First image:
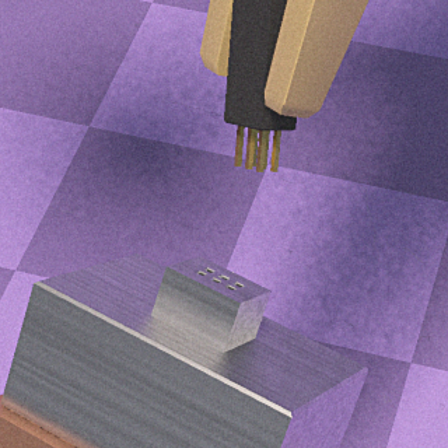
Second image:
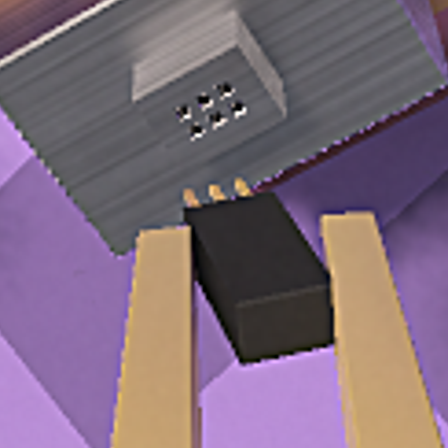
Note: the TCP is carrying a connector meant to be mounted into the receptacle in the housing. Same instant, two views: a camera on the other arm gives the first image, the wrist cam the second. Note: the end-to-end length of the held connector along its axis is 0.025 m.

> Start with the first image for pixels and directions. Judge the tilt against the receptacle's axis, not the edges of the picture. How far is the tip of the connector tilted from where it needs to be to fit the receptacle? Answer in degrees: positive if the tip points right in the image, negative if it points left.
+13°
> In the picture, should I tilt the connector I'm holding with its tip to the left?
Yes
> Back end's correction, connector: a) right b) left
a
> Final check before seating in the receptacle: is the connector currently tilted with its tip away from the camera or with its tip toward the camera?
It is tilted with its tip 6° toward the camera.
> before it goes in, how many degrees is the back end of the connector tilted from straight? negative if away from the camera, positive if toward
-6°
